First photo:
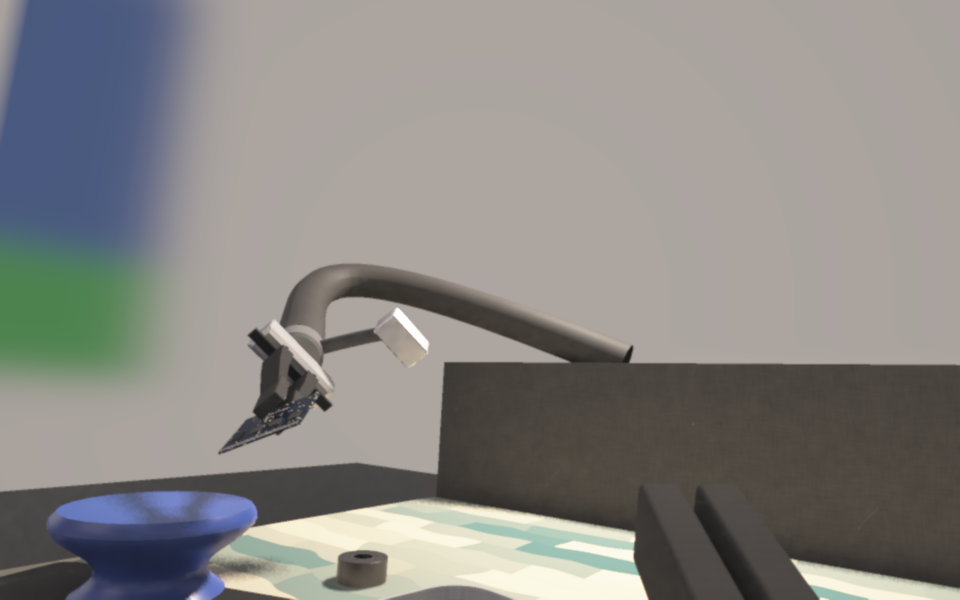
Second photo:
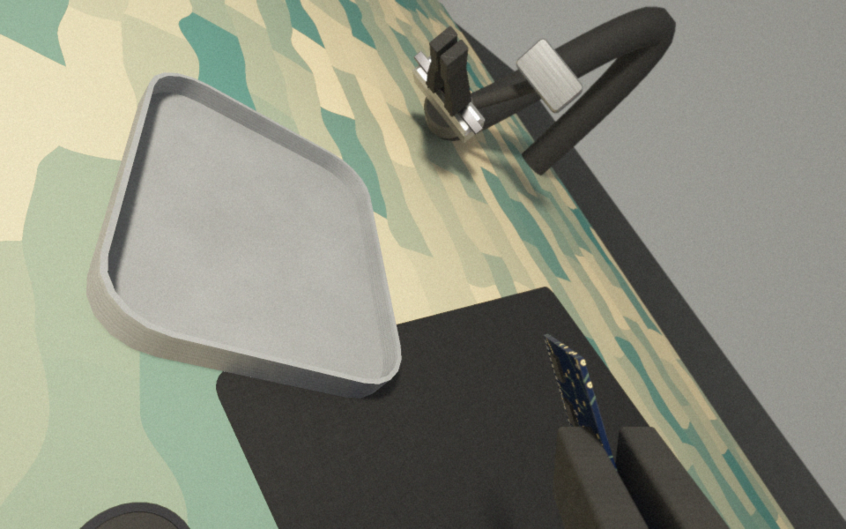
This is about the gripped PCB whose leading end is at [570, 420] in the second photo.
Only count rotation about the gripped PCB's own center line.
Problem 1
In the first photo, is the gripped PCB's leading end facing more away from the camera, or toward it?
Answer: Toward

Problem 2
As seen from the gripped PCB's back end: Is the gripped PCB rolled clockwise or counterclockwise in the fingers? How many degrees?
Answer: Counterclockwise, 16.2 deg

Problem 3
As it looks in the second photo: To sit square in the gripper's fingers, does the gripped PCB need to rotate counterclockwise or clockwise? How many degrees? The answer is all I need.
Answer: Clockwise, 16.2 deg

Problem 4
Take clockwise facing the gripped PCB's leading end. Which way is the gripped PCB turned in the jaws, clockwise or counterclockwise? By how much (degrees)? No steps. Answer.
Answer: Clockwise, 16.2 deg

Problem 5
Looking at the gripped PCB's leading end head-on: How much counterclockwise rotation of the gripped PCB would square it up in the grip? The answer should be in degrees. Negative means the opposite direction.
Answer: 16.2
